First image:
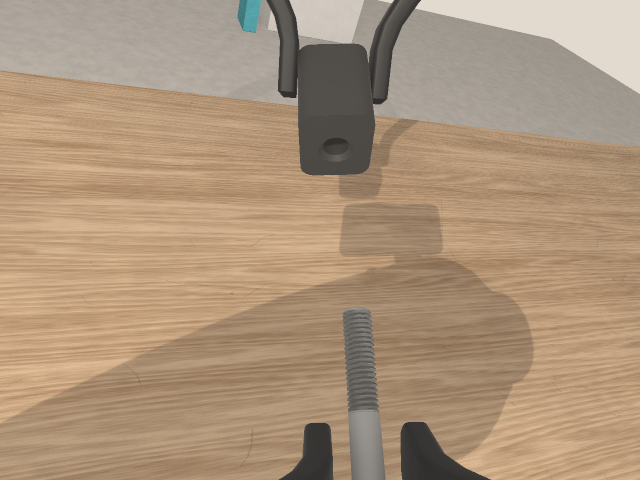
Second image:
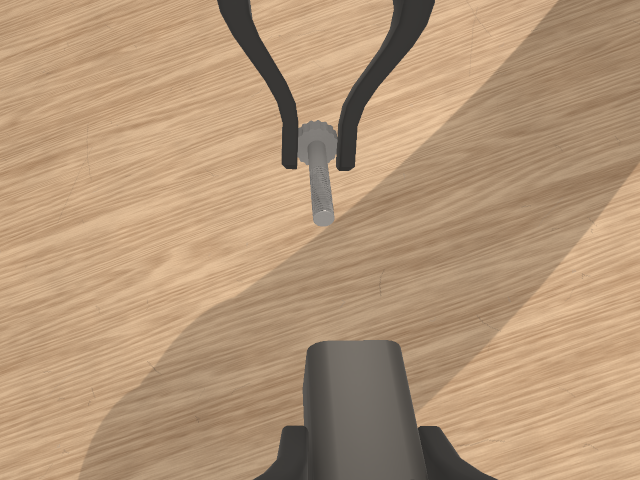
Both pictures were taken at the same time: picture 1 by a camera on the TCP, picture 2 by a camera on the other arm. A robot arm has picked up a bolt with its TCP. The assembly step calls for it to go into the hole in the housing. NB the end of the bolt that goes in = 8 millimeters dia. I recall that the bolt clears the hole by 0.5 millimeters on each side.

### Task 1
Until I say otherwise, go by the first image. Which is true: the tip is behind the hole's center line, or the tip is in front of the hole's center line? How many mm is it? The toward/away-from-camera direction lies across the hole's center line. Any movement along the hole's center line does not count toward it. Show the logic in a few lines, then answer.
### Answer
The first image: tip at (356, 312), hole at (335, 150)
The second image: tip at (323, 219), hole at (348, 373)
Let g be the gap along the axis, d the offset away from the first image's camera, and s the offset to the right in the first image
s ≈ 3.0 mm
In the first image it looks 43.6 mm out along the axis: 0.76 g + 0.65 d - 0.01 s = 43.6
In the second image it looks 53.6 mm out along the axis: 0.88 g - 0.45 d + 0.12 s = 53.6
Solving: g = 59.3 mm, d = -2.3 mm
So: 2.3 mm in front
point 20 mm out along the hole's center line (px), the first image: (338, 199)
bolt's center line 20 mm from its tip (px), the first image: (362, 387)
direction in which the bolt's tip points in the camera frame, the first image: [-0.03, -0.87, 0.49]
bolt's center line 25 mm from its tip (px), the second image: (319, 176)
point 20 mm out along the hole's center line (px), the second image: (341, 313)
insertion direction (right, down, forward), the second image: [0.06, 0.72, -0.70]
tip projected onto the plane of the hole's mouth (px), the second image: (339, 368)
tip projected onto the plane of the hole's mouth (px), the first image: (344, 144)
